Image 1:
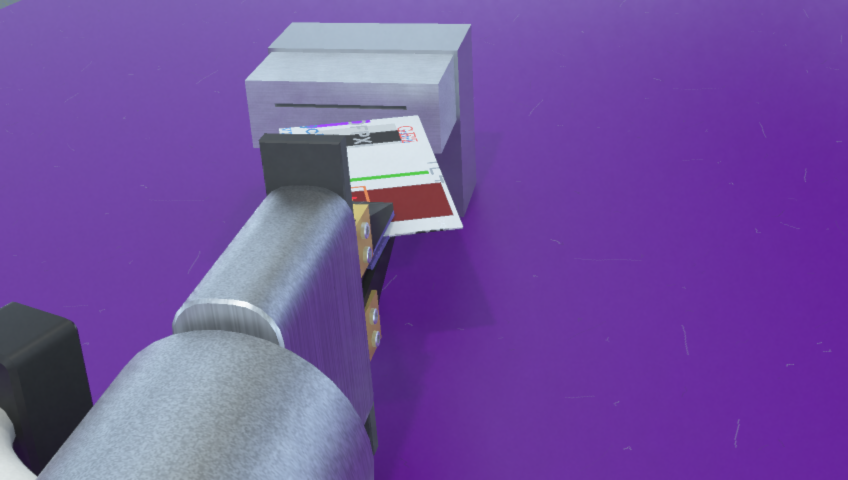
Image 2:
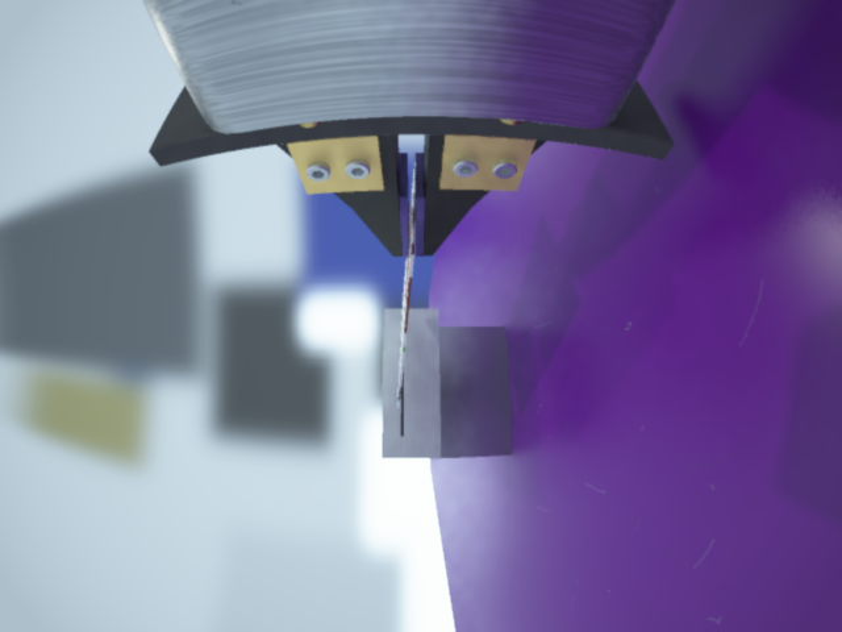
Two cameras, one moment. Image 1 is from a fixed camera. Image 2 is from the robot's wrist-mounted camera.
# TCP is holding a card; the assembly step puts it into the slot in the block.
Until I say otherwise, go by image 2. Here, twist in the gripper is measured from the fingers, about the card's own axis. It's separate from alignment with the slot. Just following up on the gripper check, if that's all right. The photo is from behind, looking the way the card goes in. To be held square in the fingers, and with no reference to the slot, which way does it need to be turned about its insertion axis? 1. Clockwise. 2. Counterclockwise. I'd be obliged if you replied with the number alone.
2
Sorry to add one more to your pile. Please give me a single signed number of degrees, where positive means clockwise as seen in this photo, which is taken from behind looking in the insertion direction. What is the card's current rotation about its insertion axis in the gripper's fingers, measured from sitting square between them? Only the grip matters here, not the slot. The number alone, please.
2
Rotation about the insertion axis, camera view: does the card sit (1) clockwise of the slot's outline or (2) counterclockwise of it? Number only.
1
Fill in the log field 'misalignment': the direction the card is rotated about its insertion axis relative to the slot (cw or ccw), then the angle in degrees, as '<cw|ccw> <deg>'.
cw 2
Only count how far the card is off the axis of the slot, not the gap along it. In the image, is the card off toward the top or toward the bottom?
Top
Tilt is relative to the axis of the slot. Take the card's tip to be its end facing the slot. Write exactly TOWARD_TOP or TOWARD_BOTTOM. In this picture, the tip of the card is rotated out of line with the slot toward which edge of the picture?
TOWARD_BOTTOM
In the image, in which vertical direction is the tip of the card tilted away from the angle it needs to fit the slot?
Down
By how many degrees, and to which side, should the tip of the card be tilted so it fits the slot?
4° to the right
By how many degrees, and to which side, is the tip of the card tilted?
4° to the left
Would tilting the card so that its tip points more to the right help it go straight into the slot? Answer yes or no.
yes
